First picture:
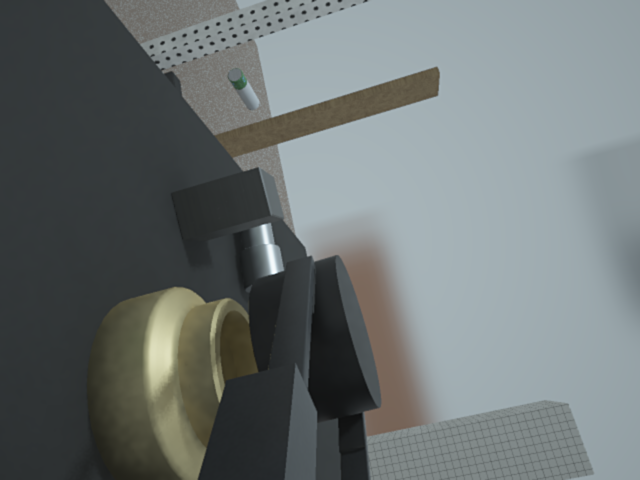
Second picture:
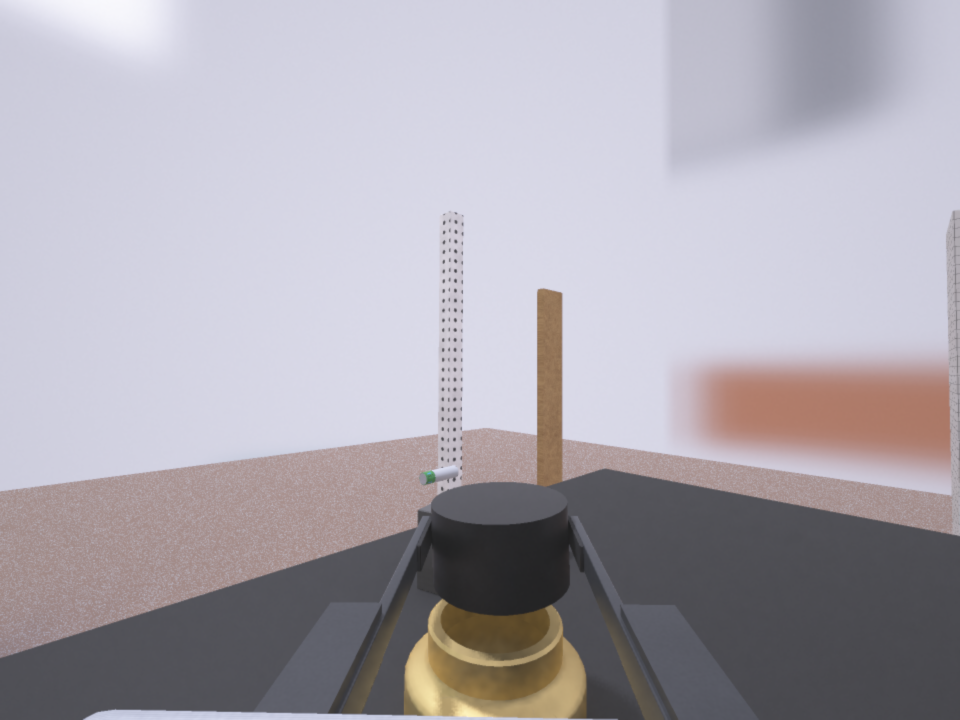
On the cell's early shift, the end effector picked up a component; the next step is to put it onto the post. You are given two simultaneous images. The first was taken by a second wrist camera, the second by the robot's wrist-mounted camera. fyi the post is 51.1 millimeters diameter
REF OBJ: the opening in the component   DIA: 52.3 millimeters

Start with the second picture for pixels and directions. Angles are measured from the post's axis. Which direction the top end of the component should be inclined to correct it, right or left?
It should be inclined to the right.
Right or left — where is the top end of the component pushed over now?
It is pushed over to the left.
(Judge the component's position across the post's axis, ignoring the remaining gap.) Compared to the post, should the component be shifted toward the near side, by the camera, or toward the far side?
Toward the near side, 9.2 mm.
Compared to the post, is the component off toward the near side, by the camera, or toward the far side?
Toward the far side, 9.2 mm.
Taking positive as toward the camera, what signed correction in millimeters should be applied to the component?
+9.2 mm
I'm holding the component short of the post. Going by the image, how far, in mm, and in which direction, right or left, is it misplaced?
2.3 mm, right
